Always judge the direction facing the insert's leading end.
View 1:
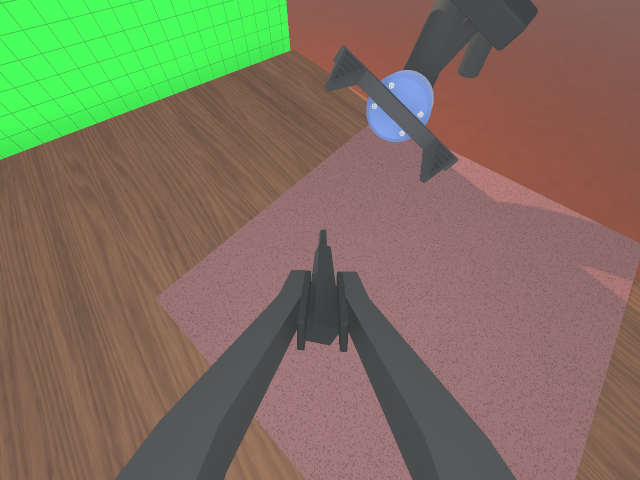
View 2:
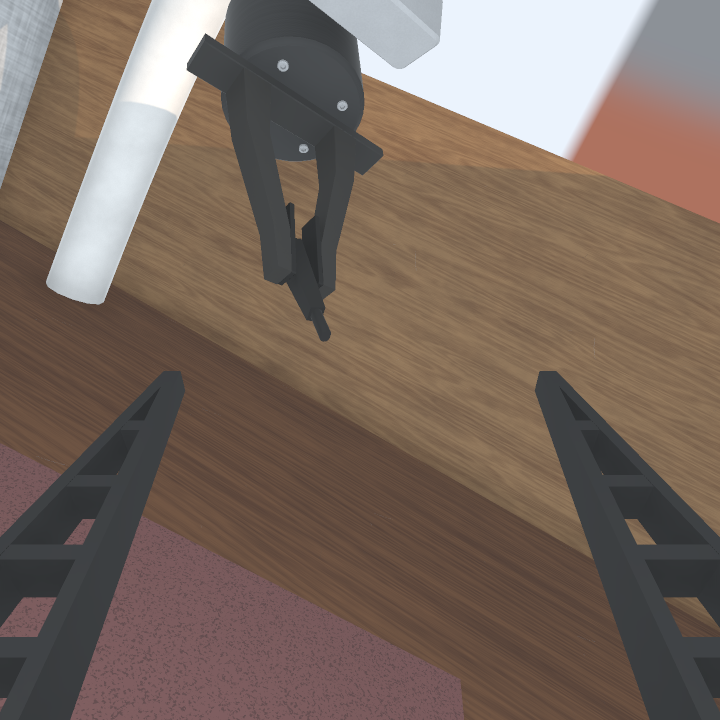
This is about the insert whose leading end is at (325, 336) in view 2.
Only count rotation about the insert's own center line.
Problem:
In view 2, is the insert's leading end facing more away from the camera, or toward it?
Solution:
Toward
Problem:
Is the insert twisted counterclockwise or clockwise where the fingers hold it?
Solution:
Counterclockwise
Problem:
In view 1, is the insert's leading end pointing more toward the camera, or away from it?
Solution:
Away
